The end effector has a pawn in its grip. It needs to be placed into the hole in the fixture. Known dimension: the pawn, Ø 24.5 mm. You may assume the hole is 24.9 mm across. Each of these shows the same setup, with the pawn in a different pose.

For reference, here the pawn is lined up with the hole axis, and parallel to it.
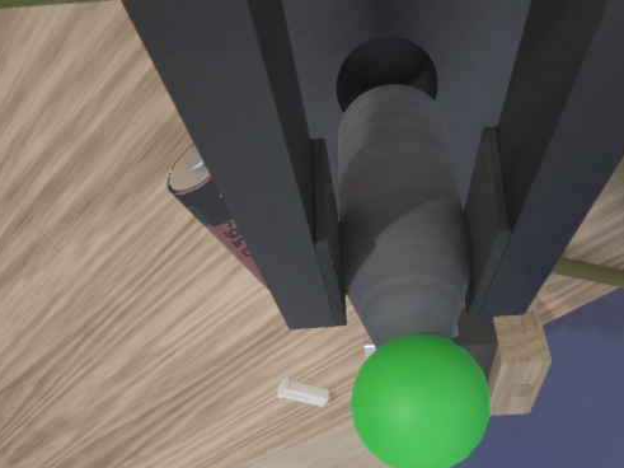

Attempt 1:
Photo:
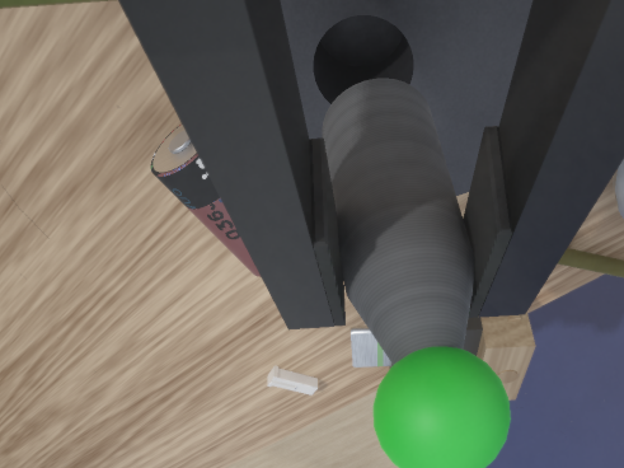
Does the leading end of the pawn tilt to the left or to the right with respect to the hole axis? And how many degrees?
5 degrees left

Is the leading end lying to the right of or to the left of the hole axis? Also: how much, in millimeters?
2.1 mm right

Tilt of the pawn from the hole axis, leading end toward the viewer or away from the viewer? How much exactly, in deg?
5 degrees toward

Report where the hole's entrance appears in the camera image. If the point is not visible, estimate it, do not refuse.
[363, 69]

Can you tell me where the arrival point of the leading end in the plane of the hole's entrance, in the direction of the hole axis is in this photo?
[371, 65]

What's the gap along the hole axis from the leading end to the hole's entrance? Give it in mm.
26.4 mm

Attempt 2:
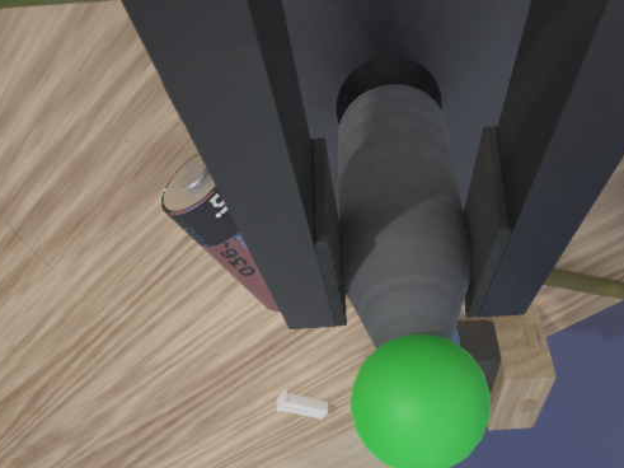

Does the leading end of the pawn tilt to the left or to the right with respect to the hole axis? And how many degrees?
0 degrees

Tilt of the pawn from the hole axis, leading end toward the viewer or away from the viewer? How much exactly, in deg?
0 degrees

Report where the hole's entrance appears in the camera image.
[388, 109]

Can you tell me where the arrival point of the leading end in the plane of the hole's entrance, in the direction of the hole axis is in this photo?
[389, 110]

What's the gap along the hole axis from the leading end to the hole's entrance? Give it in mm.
9.9 mm
